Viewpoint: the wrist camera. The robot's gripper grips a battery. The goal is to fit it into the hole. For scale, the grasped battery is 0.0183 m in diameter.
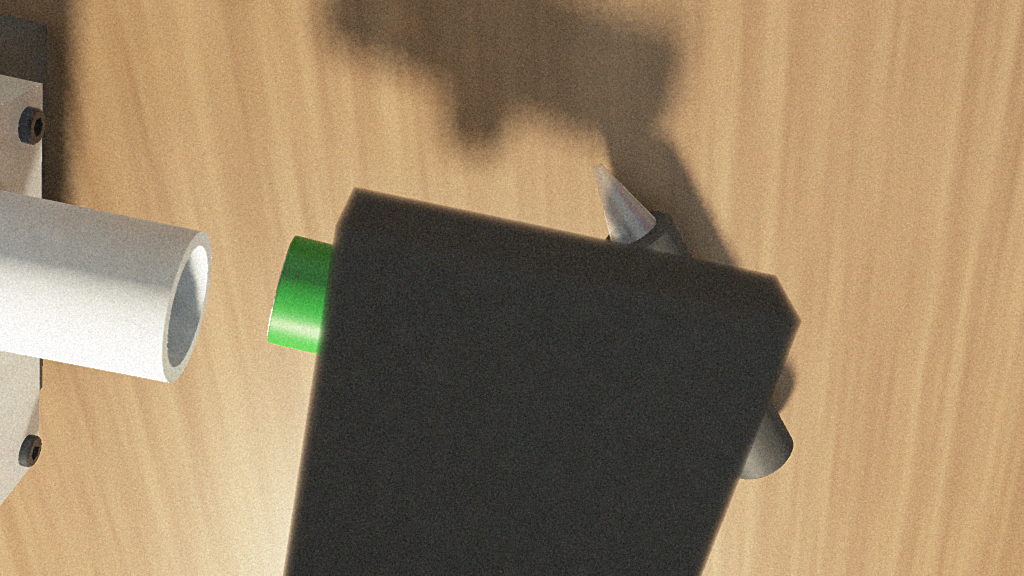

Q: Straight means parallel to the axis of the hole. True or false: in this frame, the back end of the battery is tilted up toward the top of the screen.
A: False
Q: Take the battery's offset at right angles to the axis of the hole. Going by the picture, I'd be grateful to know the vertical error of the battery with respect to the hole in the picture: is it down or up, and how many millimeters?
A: Up, 6 mm
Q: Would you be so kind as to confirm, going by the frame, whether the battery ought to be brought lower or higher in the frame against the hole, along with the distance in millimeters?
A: Lower, 6 mm
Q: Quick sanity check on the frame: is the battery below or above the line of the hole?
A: Above
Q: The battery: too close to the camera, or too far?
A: Too far
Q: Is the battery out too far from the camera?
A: Yes
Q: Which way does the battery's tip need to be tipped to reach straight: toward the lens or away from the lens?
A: Away from the lens, by 5°.
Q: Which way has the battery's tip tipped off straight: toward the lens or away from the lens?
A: Toward the lens, by 5°.
